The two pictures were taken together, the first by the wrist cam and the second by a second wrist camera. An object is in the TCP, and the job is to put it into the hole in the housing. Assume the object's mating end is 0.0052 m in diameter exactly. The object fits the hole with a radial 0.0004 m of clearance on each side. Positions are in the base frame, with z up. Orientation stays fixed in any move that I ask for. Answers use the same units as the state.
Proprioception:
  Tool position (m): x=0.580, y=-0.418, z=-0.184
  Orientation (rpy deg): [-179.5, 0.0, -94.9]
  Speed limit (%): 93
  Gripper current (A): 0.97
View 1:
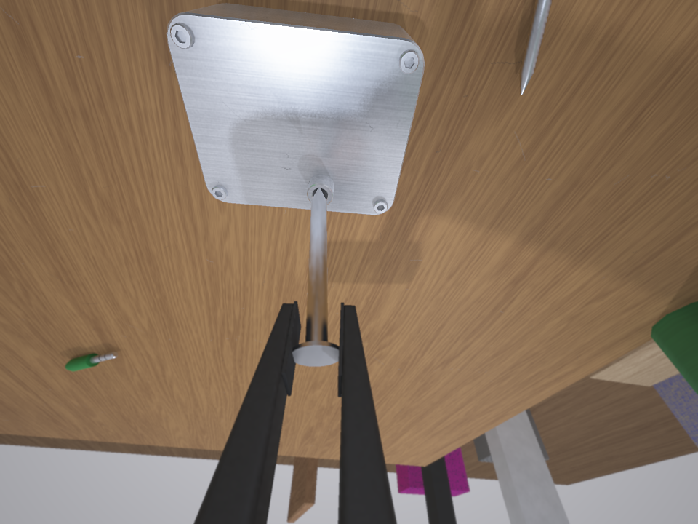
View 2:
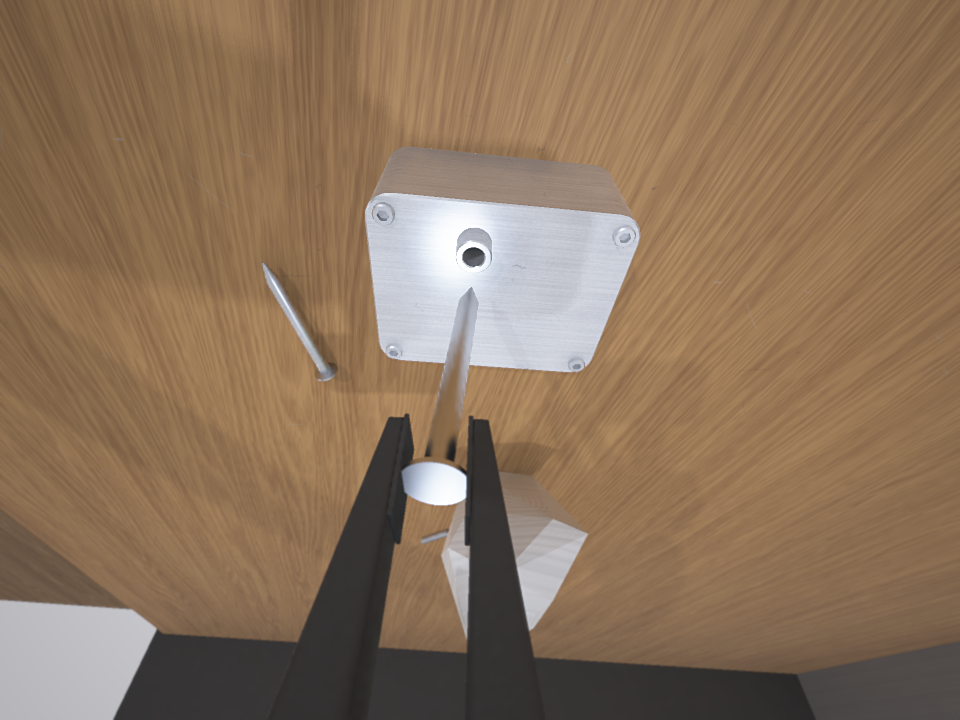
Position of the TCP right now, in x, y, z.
x=0.580, y=-0.418, z=-0.184

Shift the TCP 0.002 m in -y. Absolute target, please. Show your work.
Now at x=0.580, y=-0.418, z=-0.184
Move by x=0.000, y=-0.002, z=0.000
x: 0.580 + 0.000 = 0.580
y: -0.418 - 0.002 = -0.420
z: -0.184 + 0.000 = -0.184
=> x=0.580, y=-0.420, z=-0.184

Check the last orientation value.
[-179.5, 0.0, -94.9]
